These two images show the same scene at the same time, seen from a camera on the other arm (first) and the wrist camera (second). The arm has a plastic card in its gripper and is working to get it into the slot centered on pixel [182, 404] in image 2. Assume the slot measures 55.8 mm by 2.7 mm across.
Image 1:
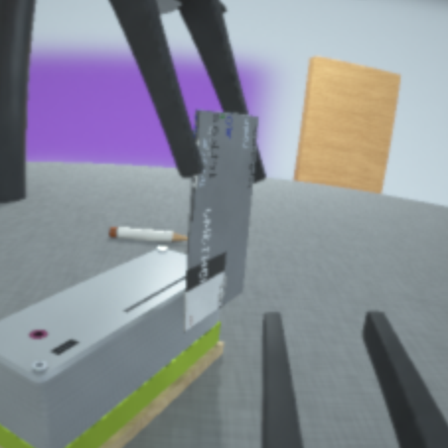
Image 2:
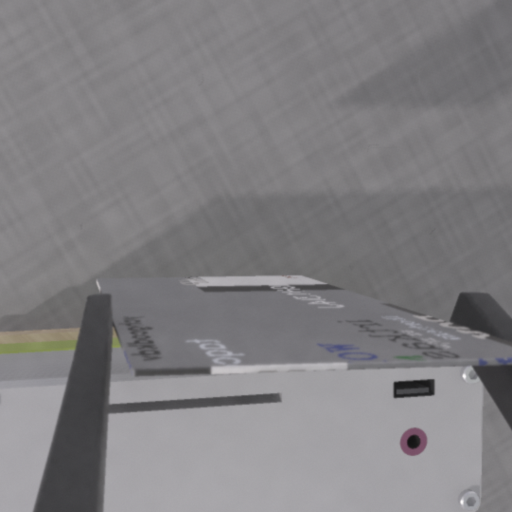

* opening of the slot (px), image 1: (159, 291)
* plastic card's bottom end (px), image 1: (216, 310)
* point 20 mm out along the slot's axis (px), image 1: (161, 253)
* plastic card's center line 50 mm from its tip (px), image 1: (224, 199)
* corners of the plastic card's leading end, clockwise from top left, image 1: (185, 330), (239, 293), (241, 293), (186, 331)
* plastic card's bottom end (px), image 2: (199, 278)
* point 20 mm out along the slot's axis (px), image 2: (199, 428)
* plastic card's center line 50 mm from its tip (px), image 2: (259, 313)
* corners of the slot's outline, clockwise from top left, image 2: (78, 406), (282, 392), (282, 402), (78, 416)
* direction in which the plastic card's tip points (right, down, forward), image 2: [-0.10, -0.14, 0.99]
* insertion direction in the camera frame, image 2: [-0.11, -0.09, 0.99]
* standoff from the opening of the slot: 2.6 mm
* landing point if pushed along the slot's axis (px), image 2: (197, 277)
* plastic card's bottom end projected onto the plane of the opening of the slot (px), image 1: (215, 315)
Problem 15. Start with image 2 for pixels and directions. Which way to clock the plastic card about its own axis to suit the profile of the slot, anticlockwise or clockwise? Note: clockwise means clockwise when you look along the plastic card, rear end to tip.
anticlockwise
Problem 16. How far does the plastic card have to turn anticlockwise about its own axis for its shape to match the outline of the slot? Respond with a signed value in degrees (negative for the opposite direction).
2
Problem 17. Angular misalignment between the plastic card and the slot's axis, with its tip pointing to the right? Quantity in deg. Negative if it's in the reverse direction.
1
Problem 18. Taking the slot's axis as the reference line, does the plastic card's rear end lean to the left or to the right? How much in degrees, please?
left, 1 deg
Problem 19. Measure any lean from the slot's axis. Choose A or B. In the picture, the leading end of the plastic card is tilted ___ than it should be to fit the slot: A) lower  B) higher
B
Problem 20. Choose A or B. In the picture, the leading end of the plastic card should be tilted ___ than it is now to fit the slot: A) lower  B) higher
A
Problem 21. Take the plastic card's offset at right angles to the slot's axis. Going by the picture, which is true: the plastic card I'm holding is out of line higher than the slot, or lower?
higher
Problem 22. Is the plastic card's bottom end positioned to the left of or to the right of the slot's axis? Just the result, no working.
right
